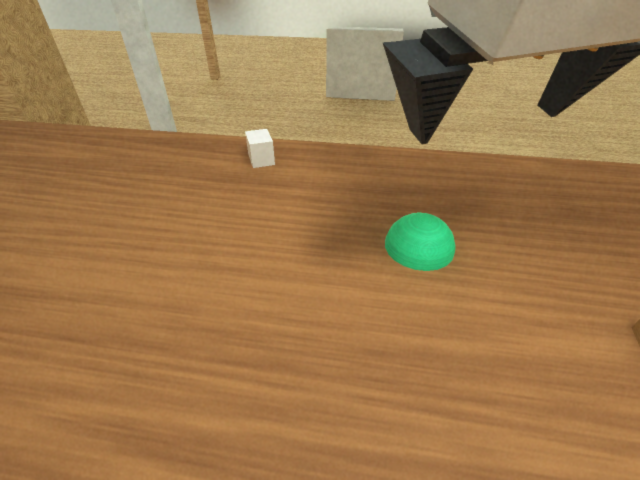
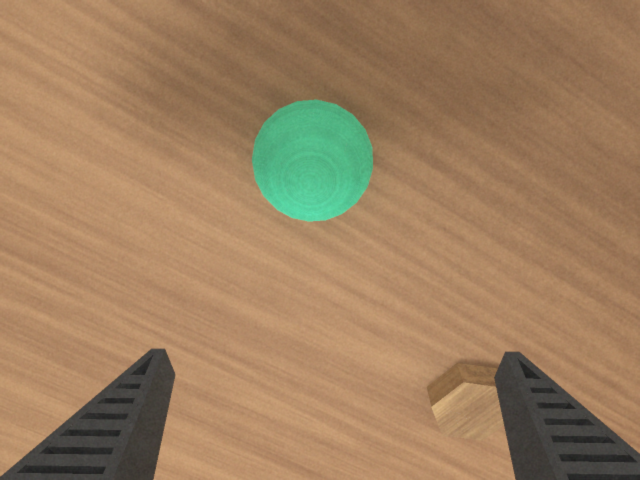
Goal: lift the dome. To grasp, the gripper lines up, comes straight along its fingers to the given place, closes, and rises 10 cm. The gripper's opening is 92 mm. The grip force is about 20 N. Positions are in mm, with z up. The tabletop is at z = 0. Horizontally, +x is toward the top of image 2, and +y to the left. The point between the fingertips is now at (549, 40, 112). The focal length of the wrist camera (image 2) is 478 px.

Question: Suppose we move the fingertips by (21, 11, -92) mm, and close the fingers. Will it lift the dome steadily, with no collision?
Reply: No.

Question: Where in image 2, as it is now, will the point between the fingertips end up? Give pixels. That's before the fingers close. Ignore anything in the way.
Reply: (307, 177)

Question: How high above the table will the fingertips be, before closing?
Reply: 20 mm

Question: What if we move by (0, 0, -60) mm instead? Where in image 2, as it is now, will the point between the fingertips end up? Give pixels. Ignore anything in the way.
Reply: (333, 257)

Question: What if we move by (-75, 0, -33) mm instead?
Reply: (331, 446)

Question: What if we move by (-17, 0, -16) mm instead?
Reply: (332, 367)

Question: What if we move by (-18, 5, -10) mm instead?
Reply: (318, 384)

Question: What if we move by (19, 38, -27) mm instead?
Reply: (213, 254)

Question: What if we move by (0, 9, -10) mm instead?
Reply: (303, 338)

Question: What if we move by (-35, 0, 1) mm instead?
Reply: (331, 449)
